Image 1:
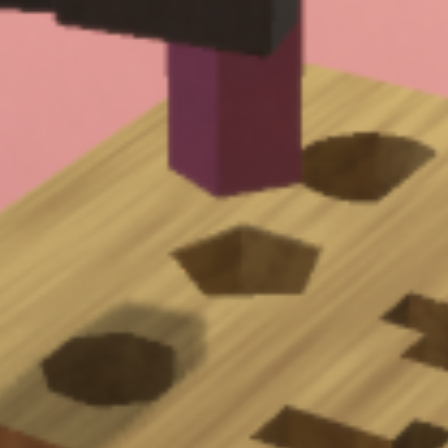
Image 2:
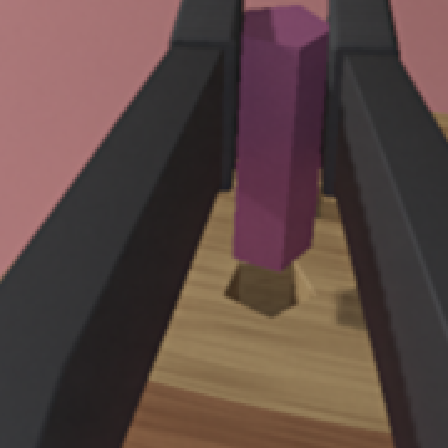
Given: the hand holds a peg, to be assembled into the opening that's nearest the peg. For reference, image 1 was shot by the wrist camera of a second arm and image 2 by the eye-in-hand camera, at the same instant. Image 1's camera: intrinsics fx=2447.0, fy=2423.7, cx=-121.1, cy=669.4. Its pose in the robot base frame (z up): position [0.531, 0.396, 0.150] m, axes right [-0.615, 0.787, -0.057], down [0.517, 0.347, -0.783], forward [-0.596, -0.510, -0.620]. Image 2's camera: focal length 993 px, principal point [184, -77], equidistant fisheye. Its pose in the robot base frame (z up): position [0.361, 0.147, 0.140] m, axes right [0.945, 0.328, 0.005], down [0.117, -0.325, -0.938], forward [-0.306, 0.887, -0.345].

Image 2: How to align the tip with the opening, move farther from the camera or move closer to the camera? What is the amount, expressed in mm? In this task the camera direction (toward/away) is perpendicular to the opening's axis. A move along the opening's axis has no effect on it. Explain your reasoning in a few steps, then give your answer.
Image 2: tip at [268, 244], opening at [268, 285]
Image 1: tip at [240, 166], opening at [248, 262]
Let g be the gap along the axis, d the offset away from image 2's camera, and s the offset to the right in image 2
s ≈ -0.5 mm
In image 2 it looks 7.2 mm out along the axis: 0.76 g + 0.66 d = 7.2
In image 1 it looks -1.2 mm across the axis (right is positive): 0.95 d - 0.3 s = -1.2
Solving: g = 10.7 mm, d = -1.4 mm
So: 1.4 mm farther
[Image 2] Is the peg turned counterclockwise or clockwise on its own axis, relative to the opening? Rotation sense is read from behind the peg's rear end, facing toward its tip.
counterclockwise
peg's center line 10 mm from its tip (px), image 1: [241, 76]
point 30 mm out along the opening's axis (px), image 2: [277, 147]
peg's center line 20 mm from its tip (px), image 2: [276, 150]
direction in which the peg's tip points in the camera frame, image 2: [-0.01, 0.93, 0.37]
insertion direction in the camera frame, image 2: [0.00, 0.94, 0.35]
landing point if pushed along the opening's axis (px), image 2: [265, 290]
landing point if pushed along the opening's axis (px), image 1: [237, 257]
